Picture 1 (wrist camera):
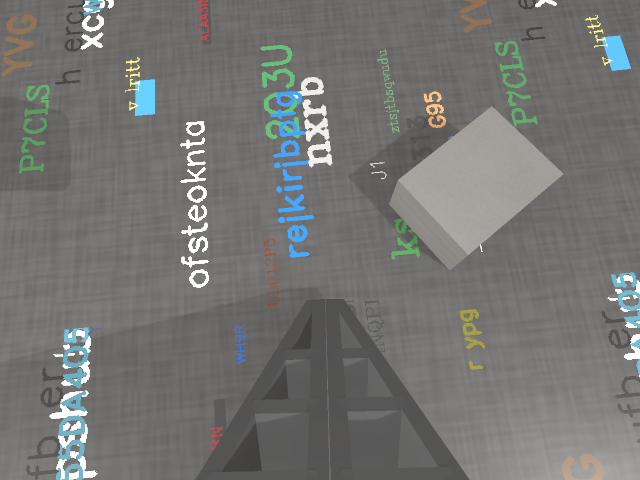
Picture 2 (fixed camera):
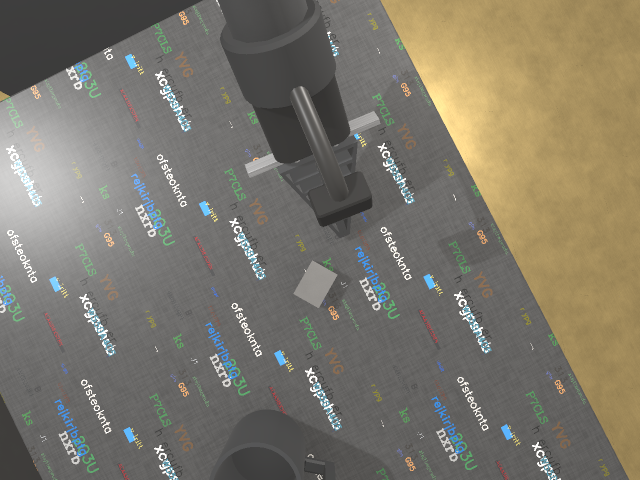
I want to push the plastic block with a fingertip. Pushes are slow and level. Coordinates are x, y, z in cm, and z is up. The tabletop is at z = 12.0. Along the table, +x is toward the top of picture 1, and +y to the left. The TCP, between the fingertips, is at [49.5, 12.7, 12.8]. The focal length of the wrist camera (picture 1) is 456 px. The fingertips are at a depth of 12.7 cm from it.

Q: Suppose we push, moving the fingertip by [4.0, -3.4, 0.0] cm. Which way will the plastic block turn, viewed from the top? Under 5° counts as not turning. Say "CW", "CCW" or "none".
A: CW

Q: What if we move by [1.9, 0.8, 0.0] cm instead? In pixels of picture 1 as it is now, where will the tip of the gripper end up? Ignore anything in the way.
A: [297, 246]

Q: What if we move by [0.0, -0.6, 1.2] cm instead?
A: [347, 303]

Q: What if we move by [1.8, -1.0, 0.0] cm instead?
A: [359, 248]
